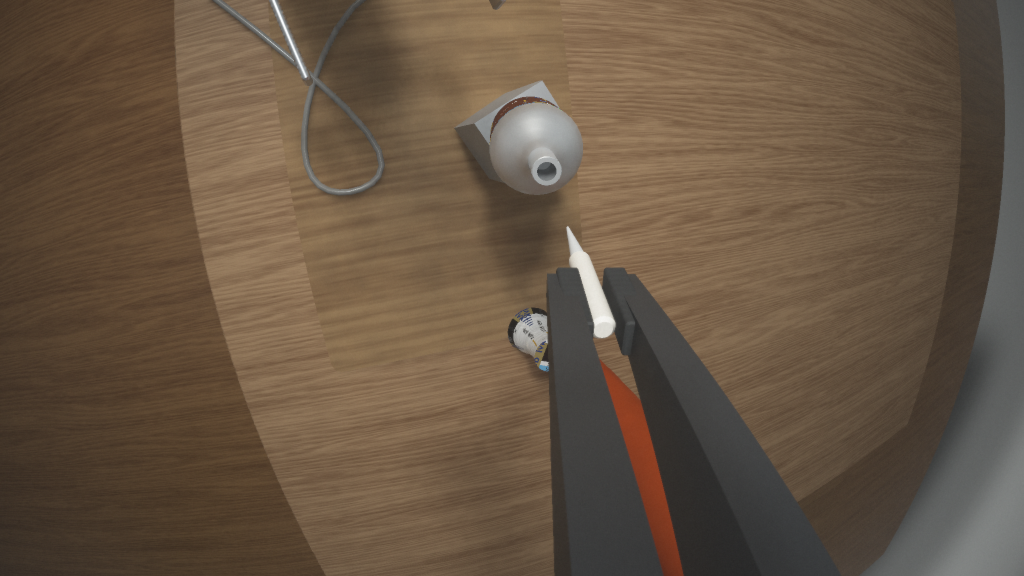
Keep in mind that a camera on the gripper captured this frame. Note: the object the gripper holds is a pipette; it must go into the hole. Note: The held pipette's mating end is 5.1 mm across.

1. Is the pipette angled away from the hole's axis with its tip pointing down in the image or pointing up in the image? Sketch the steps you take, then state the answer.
Tip at [567, 227]
50 mm back along its center line: [593, 300]
If it were straight, that would be at [593, 292]
The difference has a component of 7.6 px down in the image
At about 3.28 px/mm, that's 7.6 / 3.28 = 2.3 mm
Its rear end leans asin(2.3 / 50) = 3° that way, so its tip points up in the image
Final answer: up

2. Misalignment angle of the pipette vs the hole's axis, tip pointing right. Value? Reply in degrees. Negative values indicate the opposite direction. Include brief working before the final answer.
Tip at [567, 227]
50 mm back along its center line: [593, 300]
If it were straight, that would be at [593, 292]
The difference has a component of 0.0 px right
At about 3.62 px/mm, that's 0.0 / 3.62 = 0.0 mm
Its rear end leans asin(0.0 / 50) = 0° that way
Final answer: 0

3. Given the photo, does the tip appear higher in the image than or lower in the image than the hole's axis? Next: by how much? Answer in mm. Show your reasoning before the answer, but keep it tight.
Tip at [567, 227], hole at [546, 171]
Gap along the axis ≈ 74.4 mm
Pushed straight in, it lands at [546, 178]
Its miss has a component of 6.7 px down in the image
Scale that way ≈ 1.88 px/mm
Offset = 6.7 / 1.88 = 3.6 mm
Final answer: lower, 3.6 mm
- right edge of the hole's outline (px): [556, 171]
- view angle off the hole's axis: 15°
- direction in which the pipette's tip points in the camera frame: [-0.03, -0.50, 0.86]
